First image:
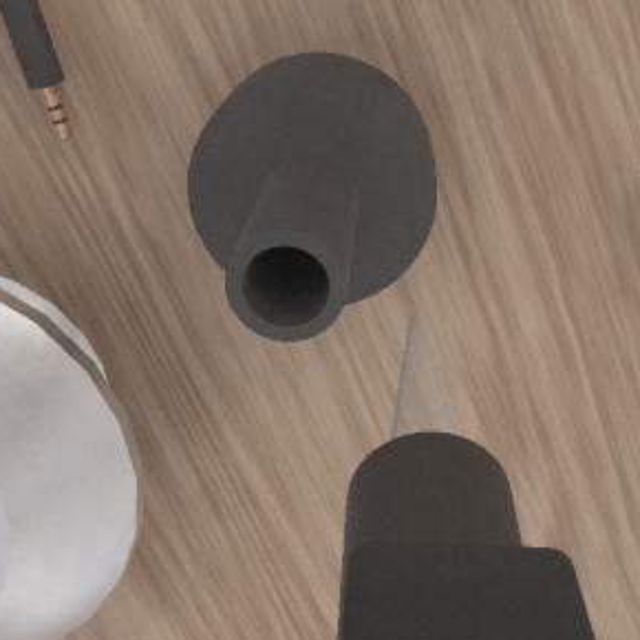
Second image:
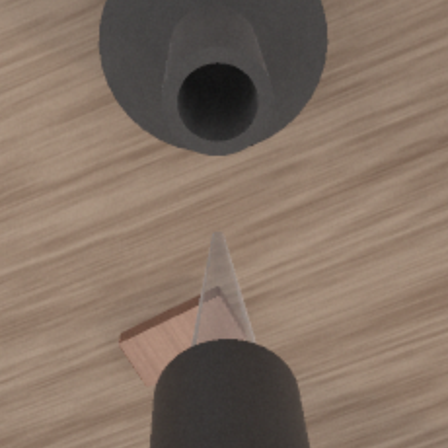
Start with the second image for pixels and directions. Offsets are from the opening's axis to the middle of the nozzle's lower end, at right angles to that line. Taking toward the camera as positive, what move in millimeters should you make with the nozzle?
23.0 mm
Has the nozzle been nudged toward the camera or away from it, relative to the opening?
Away from it
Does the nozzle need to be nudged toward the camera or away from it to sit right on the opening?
Toward it
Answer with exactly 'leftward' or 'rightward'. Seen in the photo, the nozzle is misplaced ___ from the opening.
leftward
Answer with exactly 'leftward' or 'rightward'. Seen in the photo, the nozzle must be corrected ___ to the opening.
rightward
